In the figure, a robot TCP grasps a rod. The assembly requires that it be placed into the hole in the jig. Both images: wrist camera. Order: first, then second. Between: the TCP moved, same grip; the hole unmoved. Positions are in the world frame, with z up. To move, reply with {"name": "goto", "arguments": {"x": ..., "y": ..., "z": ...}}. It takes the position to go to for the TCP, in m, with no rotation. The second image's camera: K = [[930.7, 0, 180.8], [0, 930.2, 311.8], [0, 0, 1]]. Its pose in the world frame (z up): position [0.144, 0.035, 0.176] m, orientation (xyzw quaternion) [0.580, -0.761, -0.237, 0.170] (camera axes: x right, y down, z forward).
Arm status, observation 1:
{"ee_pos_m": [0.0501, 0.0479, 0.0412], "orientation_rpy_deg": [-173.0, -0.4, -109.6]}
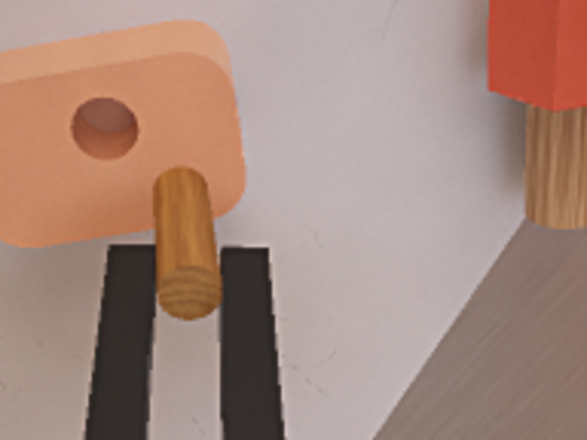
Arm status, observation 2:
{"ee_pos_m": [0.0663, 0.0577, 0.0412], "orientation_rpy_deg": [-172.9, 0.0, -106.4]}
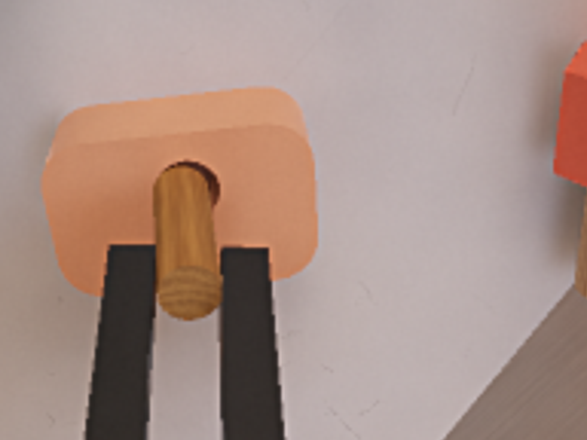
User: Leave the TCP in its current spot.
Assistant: {"name": "goto", "arguments": {"x": 0.0663, "y": 0.0577, "z": 0.0412}}
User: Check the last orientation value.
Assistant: [-172.9, 0.0, -106.4]
